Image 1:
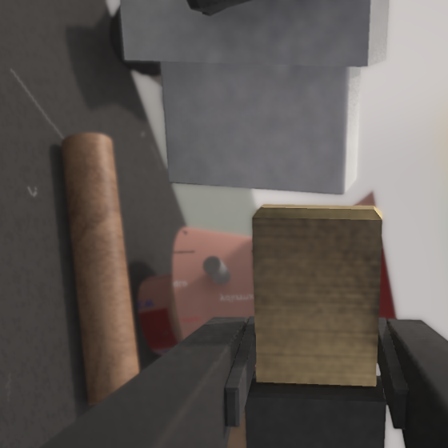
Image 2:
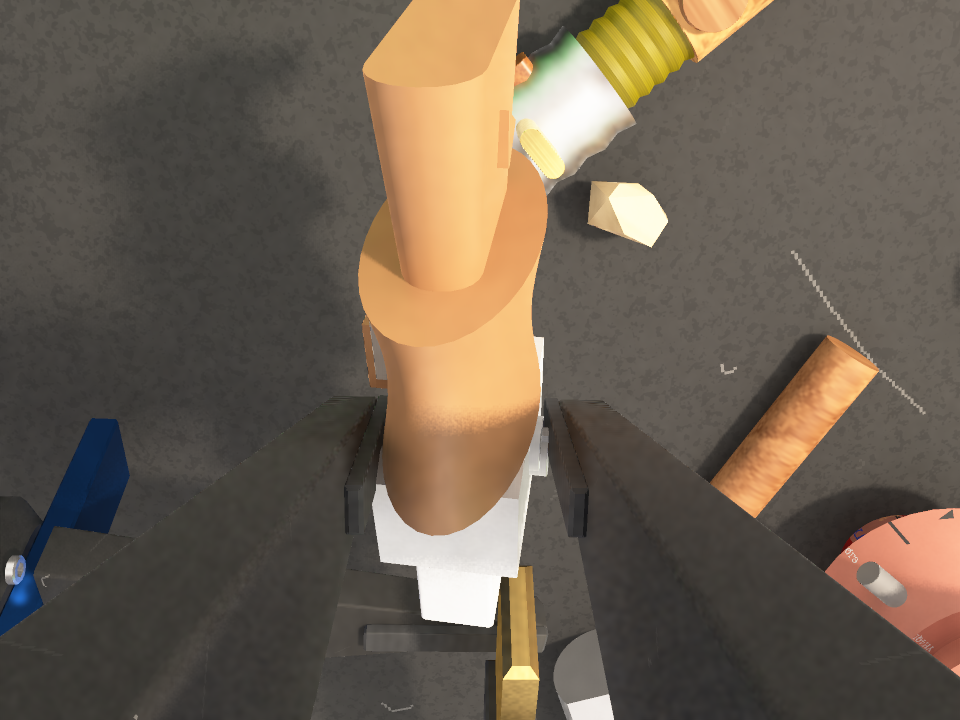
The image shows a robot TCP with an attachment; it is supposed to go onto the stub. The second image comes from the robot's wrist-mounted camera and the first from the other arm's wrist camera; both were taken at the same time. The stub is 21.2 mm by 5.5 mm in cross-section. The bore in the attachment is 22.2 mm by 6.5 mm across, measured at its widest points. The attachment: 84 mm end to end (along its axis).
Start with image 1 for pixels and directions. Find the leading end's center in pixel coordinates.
(264, 181)
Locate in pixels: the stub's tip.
(317, 206)
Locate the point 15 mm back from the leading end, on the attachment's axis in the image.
(263, 77)
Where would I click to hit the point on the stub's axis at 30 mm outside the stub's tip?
(318, 8)
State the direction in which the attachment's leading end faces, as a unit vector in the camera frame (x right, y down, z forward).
[-0.02, 0.93, 0.37]
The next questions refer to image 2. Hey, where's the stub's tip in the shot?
(518, 613)
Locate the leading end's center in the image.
(470, 553)
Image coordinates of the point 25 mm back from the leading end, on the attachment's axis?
(466, 444)
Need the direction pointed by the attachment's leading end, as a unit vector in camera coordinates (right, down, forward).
[0.02, 0.78, 0.63]
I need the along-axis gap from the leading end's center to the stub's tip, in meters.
0.005
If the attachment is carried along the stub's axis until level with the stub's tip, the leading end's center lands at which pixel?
(470, 574)
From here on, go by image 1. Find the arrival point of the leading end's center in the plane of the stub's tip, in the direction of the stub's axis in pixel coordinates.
(265, 216)
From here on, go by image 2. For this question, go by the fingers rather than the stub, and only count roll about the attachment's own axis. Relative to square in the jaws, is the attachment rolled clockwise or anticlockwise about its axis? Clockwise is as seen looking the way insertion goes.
Clockwise
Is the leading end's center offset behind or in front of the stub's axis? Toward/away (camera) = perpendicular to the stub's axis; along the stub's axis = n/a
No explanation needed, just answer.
Behind
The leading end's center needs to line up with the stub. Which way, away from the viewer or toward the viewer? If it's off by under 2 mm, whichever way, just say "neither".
Toward
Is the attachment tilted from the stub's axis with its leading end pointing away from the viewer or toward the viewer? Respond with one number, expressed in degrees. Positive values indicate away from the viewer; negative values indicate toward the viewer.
1.0
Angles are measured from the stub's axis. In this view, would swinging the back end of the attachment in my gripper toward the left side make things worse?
Yes
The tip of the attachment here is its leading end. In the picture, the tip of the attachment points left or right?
right
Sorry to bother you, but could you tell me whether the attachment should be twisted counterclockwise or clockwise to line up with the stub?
Counterclockwise
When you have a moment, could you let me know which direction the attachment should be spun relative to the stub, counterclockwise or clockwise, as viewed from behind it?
Counterclockwise
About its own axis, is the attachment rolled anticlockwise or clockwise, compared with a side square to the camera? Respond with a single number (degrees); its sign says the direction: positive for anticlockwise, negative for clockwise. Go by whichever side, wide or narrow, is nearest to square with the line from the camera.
-11.2
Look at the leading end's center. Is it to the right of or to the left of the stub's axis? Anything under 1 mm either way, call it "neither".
Left
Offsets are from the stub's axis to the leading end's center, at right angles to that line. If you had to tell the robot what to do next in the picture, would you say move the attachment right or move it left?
I'd say move it right.
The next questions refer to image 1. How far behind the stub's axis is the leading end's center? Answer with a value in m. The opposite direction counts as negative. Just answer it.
-0.007
